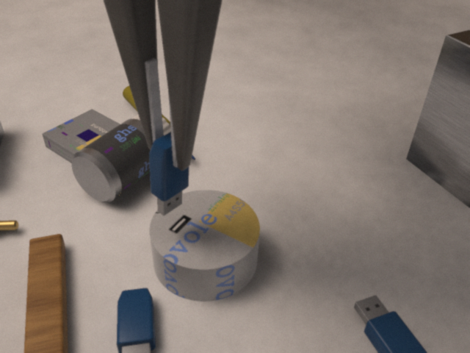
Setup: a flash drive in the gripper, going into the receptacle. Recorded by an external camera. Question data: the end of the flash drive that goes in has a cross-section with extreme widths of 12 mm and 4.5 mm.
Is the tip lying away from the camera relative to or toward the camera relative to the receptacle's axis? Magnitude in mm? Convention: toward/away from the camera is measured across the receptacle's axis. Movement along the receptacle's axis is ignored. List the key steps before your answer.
Tip at (169, 207), receptacle at (180, 224)
Gap along the axis ≈ 16.4 mm
Pushed straight in, it lands at (171, 231)
Its miss has a component of 6.9 px toward the camera
Scale that way ≈ 1.42 px/mm
Offset = 6.9 / 1.42 = 4.9 mm
So: Toward, 4.9 mm

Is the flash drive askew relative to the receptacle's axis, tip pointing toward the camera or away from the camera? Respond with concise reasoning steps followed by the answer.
If it were straight, the flash drive would be seen about 47° from end-on
It's seen about 44° from end-on
Its top leans 47 - 44 = 3° toward the camera, so its tip points away from the camera
So: Away

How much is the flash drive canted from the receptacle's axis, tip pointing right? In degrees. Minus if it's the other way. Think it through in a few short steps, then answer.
Tip at (169, 207)
30 mm back along its center line: (169, 159)
If it were straight, that would be at (165, 157)
The difference has a component of 4.0 px right
At about 2.32 px/mm, that's 4.0 / 2.32 = 1.7 mm
Its top leans asin(1.7 / 30) = 3° that way, so its tip points left
So: -3

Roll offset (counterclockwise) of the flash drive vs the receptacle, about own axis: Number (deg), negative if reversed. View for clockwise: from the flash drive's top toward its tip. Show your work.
Across its tip, its midline runs from (160, 213) to (179, 201)
Matched to the receptacle, that would run from (162, 214) to (177, 200)
So it's rolled about 10° clockwise
So: -10

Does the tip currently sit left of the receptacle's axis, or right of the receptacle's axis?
Left

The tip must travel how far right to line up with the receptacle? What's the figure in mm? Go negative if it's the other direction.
4.5
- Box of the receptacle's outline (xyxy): [168, 215, 191, 233]
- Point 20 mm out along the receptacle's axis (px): (178, 194)
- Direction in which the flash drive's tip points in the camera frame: [-0.09, 0.75, 0.66]
